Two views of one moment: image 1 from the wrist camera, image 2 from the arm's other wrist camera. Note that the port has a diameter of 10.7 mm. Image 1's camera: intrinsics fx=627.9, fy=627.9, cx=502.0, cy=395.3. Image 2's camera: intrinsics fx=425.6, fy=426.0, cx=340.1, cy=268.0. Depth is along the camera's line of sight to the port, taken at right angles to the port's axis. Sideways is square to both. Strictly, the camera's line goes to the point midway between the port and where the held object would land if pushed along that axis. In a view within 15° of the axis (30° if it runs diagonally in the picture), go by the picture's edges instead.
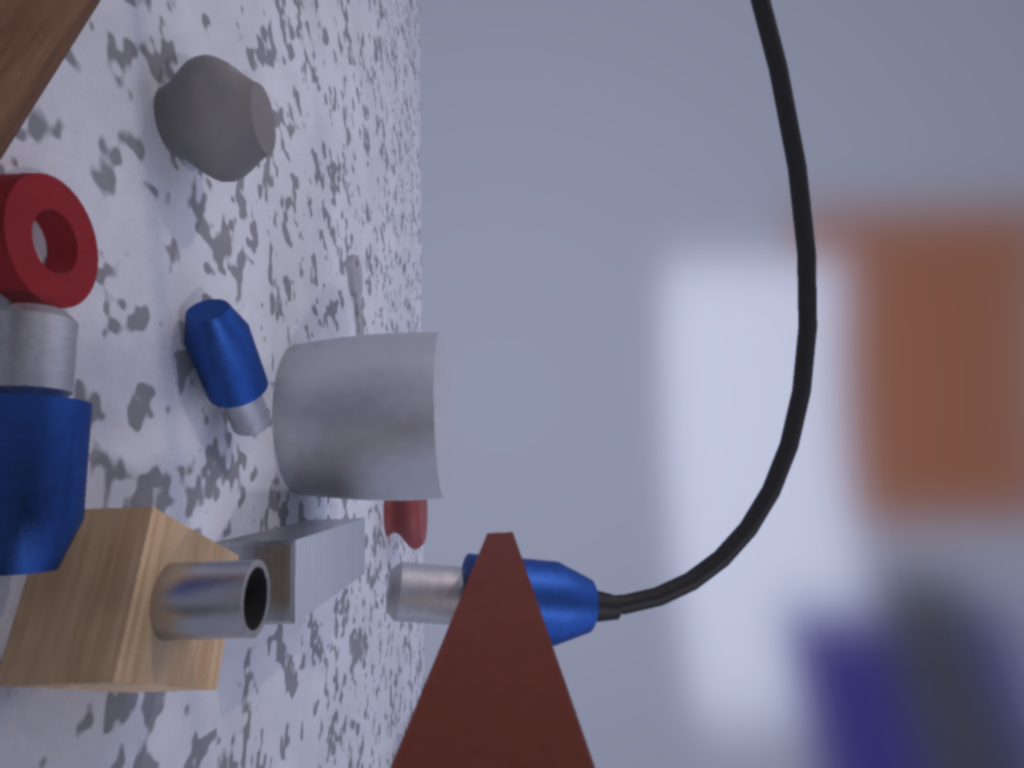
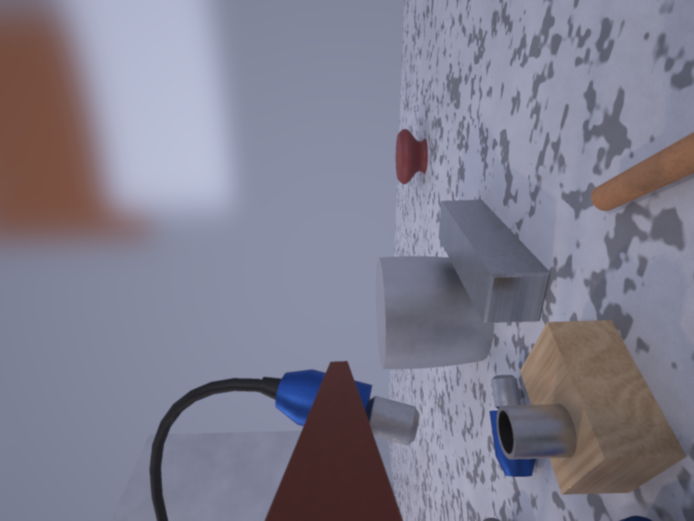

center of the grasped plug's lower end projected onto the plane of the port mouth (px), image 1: [261, 594]
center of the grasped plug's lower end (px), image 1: [388, 590]
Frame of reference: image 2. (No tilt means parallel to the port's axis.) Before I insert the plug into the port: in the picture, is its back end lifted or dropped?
Lifted
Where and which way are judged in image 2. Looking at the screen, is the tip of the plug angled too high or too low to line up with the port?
Too low
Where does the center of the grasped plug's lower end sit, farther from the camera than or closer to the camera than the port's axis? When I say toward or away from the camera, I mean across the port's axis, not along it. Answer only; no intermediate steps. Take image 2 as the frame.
farther
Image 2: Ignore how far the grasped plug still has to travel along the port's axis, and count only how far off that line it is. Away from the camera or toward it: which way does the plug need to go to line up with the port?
toward
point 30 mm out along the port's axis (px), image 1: [426, 593]
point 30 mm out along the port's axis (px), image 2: [391, 434]
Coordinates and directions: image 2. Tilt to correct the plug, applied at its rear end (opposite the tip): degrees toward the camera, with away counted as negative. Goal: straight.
3°
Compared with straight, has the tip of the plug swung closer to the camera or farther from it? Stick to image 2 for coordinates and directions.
closer
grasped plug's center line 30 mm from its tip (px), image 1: [546, 602]
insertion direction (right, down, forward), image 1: [-1.00, 0.03, 0.00]
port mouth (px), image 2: [505, 431]
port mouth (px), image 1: [255, 598]
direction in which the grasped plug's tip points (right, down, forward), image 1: [-0.96, -0.15, -0.22]
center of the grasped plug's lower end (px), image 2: [416, 427]
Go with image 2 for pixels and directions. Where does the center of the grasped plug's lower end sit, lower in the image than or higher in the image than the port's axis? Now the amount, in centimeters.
higher, 0.2 cm
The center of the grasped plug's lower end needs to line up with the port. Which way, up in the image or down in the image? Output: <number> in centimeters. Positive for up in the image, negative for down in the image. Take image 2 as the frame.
-0.2
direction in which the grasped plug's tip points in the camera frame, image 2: [0.96, 0.21, -0.16]
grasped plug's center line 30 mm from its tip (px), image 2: [310, 397]
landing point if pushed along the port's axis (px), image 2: [502, 424]
